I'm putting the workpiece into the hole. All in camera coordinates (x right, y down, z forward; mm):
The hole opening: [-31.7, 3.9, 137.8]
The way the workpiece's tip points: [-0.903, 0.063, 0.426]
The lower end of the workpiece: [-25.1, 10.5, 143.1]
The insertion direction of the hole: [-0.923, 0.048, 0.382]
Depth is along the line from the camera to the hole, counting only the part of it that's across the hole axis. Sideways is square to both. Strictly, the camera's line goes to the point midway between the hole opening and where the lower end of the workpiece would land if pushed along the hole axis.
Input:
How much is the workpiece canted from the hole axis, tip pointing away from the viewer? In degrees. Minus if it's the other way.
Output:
3
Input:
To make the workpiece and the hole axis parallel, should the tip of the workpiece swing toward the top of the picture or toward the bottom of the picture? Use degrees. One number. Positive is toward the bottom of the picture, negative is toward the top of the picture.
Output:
-1
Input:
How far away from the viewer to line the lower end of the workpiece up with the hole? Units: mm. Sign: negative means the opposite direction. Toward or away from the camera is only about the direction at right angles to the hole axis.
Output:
-7.6
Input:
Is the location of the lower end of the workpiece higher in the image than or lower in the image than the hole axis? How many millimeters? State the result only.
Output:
6.7 mm lower
